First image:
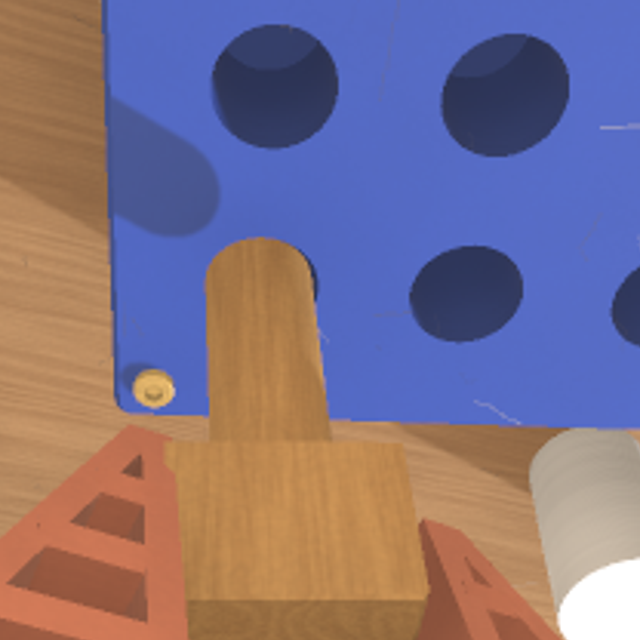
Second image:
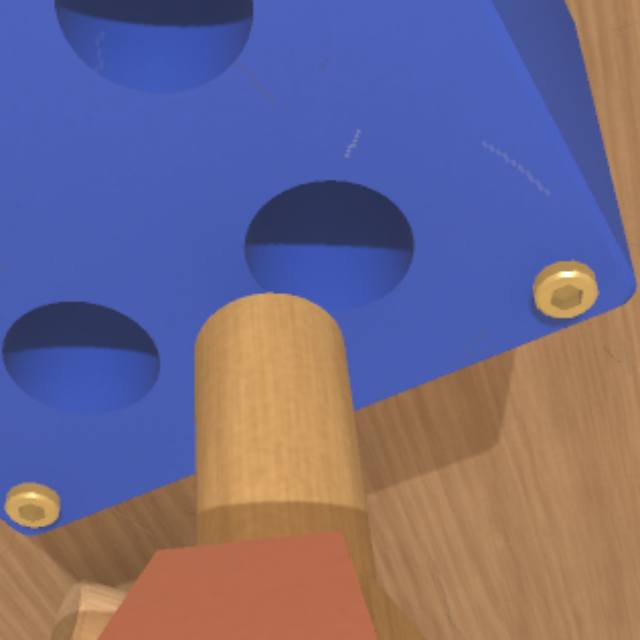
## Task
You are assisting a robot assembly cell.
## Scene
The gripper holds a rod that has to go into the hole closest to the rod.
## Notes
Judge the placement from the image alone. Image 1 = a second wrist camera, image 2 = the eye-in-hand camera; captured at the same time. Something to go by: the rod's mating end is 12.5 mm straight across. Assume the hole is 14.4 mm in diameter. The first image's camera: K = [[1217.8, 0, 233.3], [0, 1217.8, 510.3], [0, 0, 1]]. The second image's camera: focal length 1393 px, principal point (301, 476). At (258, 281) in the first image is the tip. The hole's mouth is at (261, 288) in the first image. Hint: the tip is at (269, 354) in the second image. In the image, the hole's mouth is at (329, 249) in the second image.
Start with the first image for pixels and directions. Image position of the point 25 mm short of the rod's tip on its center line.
(269, 430)

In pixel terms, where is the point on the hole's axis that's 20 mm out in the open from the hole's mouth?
(264, 383)

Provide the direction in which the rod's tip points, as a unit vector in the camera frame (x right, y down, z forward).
[-0.03, -0.74, 0.67]

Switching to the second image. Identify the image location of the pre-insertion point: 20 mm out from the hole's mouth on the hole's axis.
(332, 421)

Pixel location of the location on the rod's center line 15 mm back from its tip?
(279, 480)

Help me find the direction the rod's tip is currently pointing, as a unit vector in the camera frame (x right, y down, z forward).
[-0.07, -0.70, 0.71]

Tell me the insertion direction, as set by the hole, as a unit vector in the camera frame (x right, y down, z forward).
[0.00, -0.75, 0.66]

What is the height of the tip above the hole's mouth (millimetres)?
8.6

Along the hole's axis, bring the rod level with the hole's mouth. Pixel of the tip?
(271, 285)

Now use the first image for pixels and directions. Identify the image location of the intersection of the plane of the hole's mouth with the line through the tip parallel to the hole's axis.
(257, 244)

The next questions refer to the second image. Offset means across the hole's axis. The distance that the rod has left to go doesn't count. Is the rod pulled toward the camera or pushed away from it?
pushed

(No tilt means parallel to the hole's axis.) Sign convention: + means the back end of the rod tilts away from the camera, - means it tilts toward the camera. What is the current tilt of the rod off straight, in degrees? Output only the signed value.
-5

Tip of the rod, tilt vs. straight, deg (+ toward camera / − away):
-5°

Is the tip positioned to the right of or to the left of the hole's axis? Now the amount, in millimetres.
5.0 mm left

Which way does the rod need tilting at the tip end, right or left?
Right

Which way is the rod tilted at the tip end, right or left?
Left

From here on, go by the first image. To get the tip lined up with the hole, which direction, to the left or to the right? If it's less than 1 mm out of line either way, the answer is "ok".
ok
